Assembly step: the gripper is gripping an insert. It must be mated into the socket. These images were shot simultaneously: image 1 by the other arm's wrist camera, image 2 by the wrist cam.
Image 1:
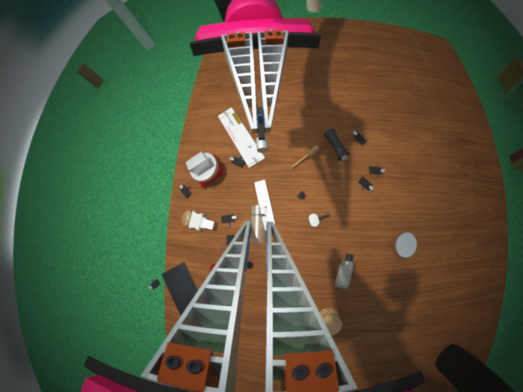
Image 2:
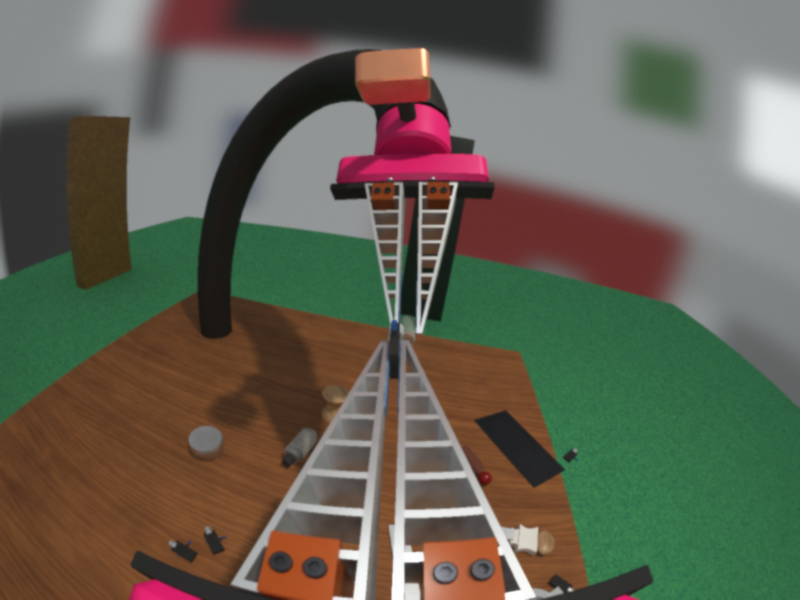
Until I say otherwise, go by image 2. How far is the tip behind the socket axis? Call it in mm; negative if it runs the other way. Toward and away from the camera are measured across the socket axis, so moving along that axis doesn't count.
-26.6
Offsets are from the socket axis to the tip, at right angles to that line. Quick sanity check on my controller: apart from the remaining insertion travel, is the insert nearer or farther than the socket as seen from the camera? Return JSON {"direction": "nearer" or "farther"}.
{"direction": "nearer"}
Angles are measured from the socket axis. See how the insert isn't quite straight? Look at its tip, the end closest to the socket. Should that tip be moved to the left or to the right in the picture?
Right
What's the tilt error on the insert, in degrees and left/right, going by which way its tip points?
5° left
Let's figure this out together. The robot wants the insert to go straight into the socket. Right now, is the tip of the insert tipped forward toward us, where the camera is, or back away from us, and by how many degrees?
Forward toward us, 3 degrees.
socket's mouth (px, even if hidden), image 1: [259, 206]
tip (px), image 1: [262, 150]
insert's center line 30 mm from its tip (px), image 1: [260, 115]
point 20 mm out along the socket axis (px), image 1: [260, 180]
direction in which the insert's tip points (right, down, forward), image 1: [0.05, 0.95, -0.30]
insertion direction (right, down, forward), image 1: [-0.02, 0.97, -0.24]
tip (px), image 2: [396, 328]
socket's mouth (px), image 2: [405, 341]
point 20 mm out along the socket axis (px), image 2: [403, 359]
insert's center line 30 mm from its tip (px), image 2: [394, 364]
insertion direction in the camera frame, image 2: [0.09, -0.40, 0.91]
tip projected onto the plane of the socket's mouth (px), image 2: [401, 302]
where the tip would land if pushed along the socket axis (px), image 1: [261, 198]
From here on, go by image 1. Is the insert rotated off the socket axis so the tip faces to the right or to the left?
right
